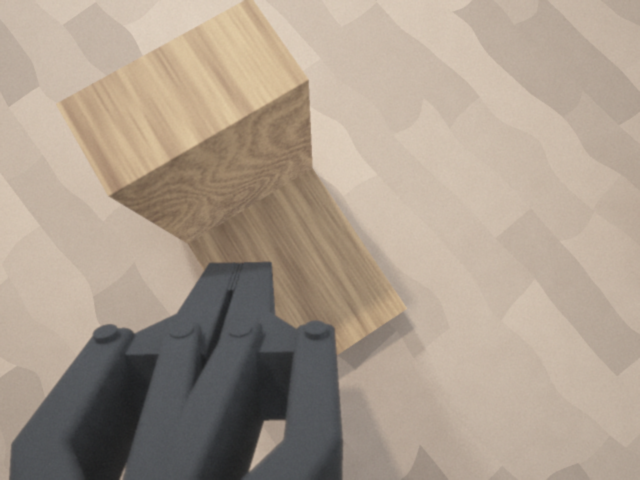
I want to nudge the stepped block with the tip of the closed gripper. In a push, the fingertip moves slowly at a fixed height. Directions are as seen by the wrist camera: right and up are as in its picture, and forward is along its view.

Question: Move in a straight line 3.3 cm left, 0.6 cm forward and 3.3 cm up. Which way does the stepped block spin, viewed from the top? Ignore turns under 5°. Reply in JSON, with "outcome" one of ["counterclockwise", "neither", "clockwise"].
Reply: {"outcome": "clockwise"}

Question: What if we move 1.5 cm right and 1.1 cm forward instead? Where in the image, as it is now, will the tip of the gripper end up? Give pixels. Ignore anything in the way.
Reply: [296, 286]
